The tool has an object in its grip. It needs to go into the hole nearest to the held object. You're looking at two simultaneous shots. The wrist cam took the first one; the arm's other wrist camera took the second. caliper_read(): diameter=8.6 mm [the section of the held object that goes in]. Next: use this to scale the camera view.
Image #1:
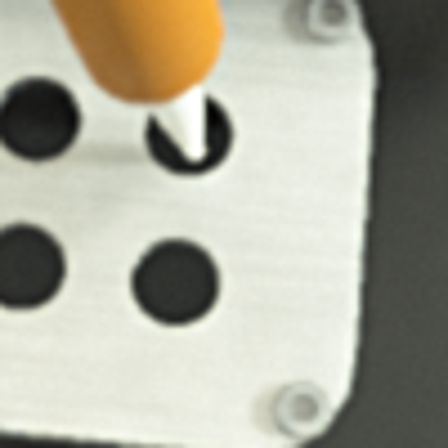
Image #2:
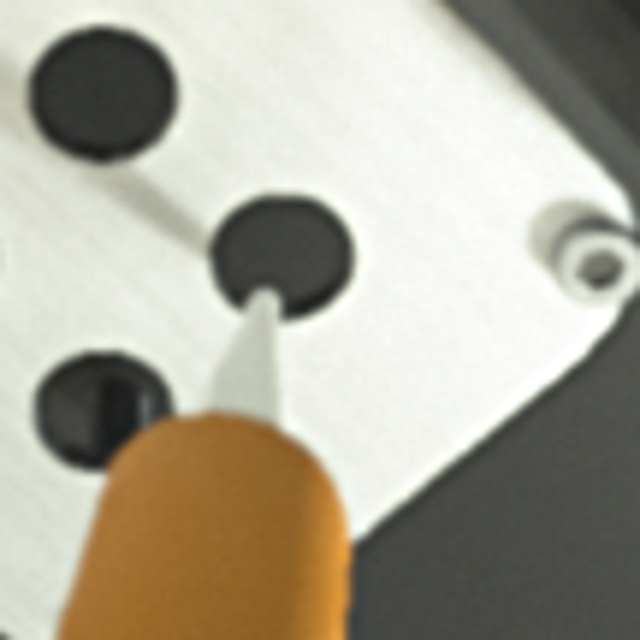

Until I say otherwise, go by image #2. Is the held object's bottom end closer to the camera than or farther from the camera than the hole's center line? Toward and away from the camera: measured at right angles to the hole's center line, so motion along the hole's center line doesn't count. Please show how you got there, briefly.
Image #2: leading end at (264, 301), hole at (282, 258)
Image #1: leading end at (195, 151), hole at (189, 133)
Let g be the gap along the axis, d the offset away from image #2's camera, and s the offset to the right in image #2
s ≈ -1.6 mm
In image #2 it looks 2.7 mm out along the axis: 0.5 g + 0.87 d + 0.01 s = 2.7
In image #1 it looks -1.7 mm out along the axis: 0.32 g - 0.45 d + 0.83 s = -1.7
Solving: g = 1.8 mm, d = 2.1 mm
Final answer: farther
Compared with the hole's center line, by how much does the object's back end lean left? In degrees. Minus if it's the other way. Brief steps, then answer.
Leading end at (264, 301)
30 mm back along its center line: (225, 509)
If it were straight, that would be at (301, 588)
The difference has a component of 64.1 px left
At about 18.48 px/mm, that's 64.1 / 18.48 = 3.5 mm
Its back end leans asin(3.5 / 30) = 7° that way, so its leading end points right
Final answer: +7
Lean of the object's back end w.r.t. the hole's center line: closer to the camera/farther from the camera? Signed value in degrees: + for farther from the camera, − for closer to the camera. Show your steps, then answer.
If it were straight, the object would be seen about 31° from end-on
It's seen about 22° from end-on
Its back end leans 31 - 22 = 9° closer to the camera, so its leading end points farther from the camera
Final answer: -9
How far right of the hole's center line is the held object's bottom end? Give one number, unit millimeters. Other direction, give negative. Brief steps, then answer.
Leading end at (264, 301), hole at (282, 258)
Gap along the axis ≈ 1.7 mm
Pushed straight in, it lands at (262, 288)
Its miss has a component of 23.5 px left
Scale that way ≈ 14.73 px/mm
Offset = 23.5 / 14.73 = 1.6 mm
Final answer: -1.6
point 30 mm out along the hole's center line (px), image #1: (213, 33)
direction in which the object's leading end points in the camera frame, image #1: [0.19, 0.21, 0.96]
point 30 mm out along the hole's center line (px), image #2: (323, 532)
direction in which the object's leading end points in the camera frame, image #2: [0.14, -0.18, 0.97]
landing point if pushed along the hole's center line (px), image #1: (193, 156)
